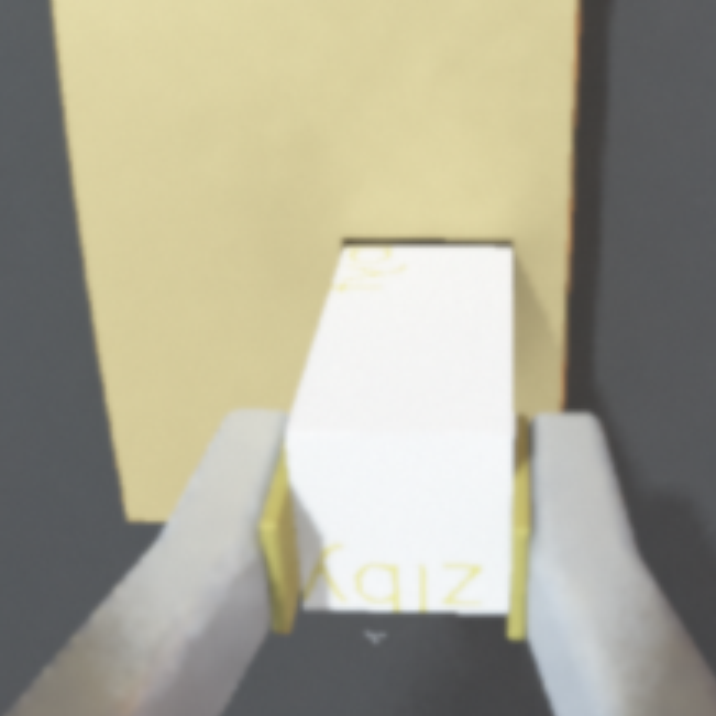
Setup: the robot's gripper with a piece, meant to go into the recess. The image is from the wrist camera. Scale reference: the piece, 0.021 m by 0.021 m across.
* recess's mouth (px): (428, 315)
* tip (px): (429, 322)
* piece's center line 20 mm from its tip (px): (419, 396)
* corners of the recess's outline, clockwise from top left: (341, 238), (513, 239), (510, 390), (349, 388)
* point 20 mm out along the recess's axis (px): (417, 388)
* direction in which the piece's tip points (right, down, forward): [0.01, -0.55, 0.83]
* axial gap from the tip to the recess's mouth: 0.0018 m
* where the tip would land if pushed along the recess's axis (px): (430, 316)
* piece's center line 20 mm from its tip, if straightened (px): (418, 396)
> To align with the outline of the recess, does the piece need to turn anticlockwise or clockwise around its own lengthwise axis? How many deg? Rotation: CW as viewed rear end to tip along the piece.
0°
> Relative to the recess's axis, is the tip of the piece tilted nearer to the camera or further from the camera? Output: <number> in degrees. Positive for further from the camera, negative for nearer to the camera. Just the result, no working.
0
